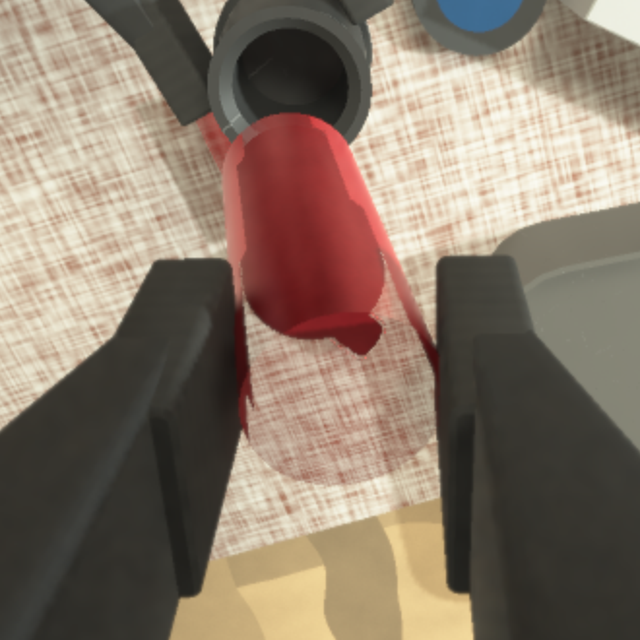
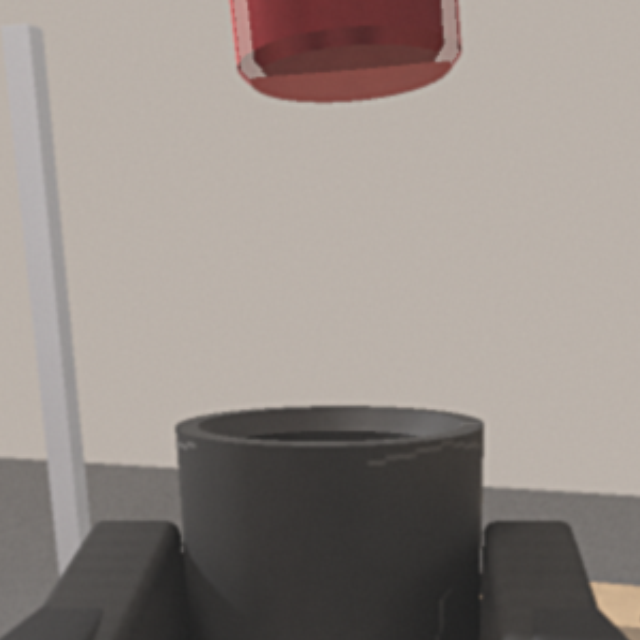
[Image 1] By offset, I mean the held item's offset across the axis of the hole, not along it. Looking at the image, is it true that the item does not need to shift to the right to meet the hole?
Yes

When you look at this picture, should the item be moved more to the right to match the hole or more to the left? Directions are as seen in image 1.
left

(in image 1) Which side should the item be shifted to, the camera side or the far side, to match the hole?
The camera side, 4 mm.

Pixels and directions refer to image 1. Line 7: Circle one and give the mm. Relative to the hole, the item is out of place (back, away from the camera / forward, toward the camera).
Back, away from the camera, 4 mm

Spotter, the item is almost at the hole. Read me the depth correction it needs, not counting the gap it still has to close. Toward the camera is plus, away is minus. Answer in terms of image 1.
+4 mm

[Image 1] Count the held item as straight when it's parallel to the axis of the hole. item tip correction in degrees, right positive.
6

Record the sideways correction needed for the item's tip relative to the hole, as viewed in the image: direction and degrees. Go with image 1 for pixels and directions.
Right, 6°
